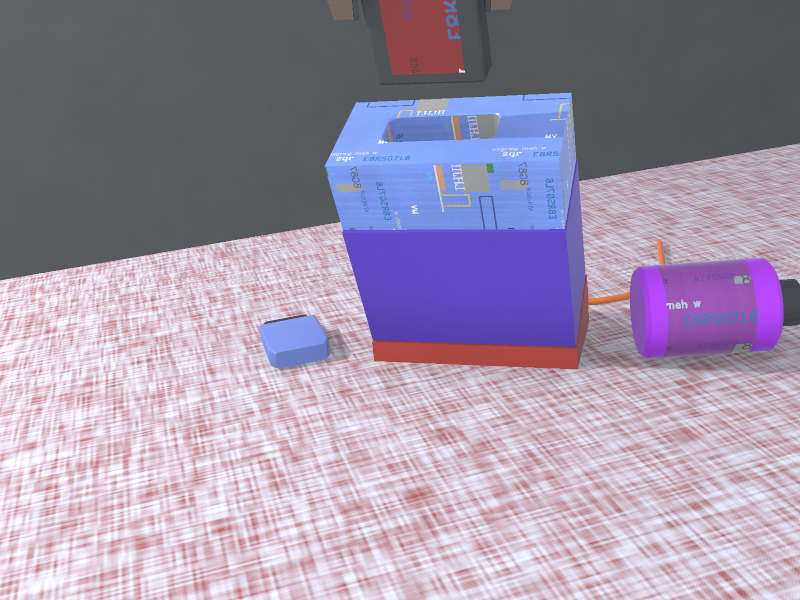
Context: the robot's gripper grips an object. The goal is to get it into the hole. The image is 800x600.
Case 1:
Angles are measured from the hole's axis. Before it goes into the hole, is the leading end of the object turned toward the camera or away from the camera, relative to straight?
toward
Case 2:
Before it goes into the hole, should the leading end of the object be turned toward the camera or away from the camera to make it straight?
away
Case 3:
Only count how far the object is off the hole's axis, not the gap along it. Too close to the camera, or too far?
Too close.
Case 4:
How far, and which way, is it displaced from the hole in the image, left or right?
1 mm right
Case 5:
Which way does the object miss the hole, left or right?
right
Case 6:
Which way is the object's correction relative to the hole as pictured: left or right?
Left
